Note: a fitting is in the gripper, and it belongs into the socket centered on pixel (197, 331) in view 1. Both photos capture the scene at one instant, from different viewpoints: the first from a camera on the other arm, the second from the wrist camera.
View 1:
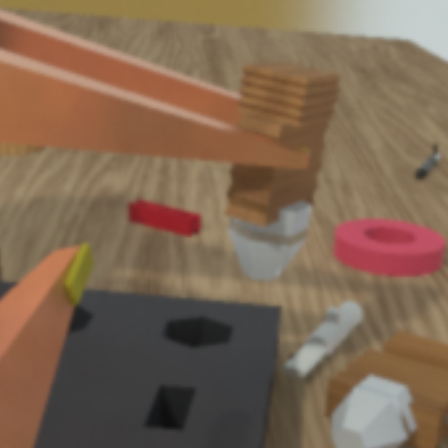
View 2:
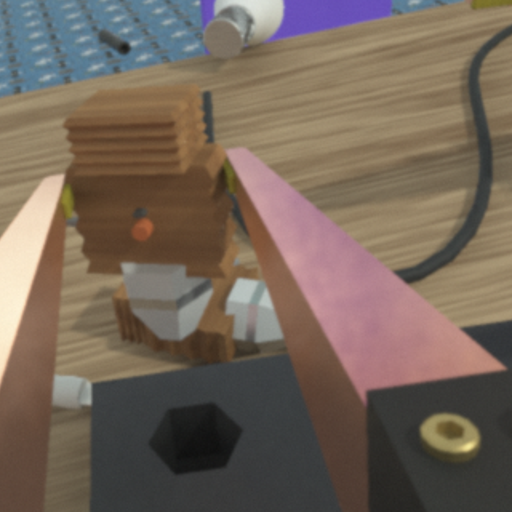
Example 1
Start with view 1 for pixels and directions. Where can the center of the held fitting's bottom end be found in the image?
(260, 274)
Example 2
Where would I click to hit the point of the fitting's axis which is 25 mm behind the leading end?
(273, 195)
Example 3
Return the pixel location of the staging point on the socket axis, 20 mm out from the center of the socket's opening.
(200, 271)
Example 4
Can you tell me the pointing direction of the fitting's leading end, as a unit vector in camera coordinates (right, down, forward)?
[-0.17, 0.93, 0.33]
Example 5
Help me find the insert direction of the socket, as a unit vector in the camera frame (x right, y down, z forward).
[-0.09, 0.93, 0.36]
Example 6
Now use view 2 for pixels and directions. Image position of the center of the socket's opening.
(195, 436)
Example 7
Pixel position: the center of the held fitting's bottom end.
(175, 328)
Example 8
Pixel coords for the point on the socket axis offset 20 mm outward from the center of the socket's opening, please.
(186, 379)
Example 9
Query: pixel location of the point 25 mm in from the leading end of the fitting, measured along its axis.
(159, 245)
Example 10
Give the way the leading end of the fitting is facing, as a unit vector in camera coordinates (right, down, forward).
[0.16, 0.87, 0.46]
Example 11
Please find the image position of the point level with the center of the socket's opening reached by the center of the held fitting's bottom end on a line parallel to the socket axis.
(184, 385)
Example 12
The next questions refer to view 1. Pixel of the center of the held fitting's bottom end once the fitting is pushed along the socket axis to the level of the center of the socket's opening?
(256, 335)
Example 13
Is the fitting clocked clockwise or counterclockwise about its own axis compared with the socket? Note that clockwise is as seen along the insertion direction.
clockwise
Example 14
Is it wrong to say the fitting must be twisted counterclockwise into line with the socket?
No
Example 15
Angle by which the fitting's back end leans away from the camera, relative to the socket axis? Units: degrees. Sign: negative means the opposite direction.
1
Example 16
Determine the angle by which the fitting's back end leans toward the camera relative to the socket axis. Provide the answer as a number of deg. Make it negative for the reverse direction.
-1
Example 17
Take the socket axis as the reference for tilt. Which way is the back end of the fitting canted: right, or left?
It's canted right.
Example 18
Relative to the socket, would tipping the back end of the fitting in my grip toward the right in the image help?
No
